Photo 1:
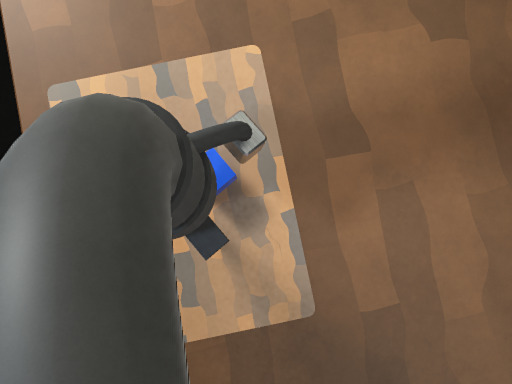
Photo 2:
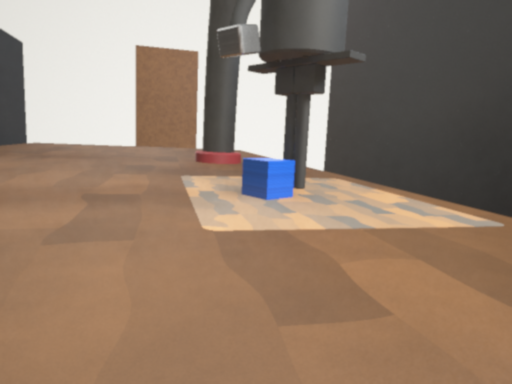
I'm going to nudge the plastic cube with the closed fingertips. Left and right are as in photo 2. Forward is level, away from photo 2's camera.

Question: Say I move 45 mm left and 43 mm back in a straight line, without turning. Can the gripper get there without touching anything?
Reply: No
